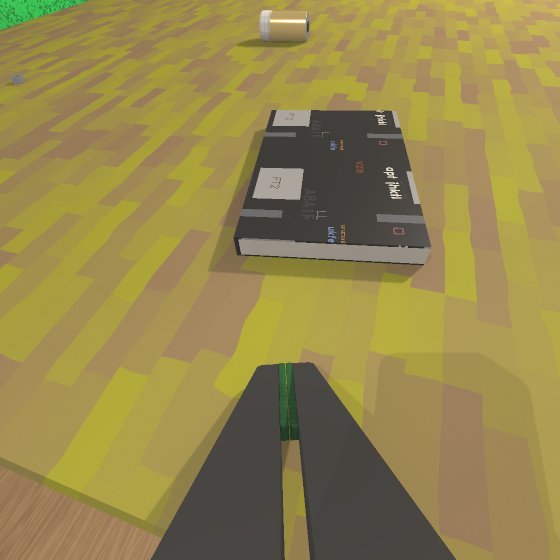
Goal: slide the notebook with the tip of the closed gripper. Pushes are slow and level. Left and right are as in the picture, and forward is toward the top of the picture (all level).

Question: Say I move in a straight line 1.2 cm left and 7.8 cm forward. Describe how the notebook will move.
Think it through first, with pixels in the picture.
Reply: The push goes from (285, 368) to (258, 219).
In the picture, it goes mostly up.
The center of mass is at (330, 170).
The push's line passes left of the center of mass.
Pushing up, left of the center of mass, turns it clockwise.
Answer: It slides, and turns clockwise by about 10° (seen from above).
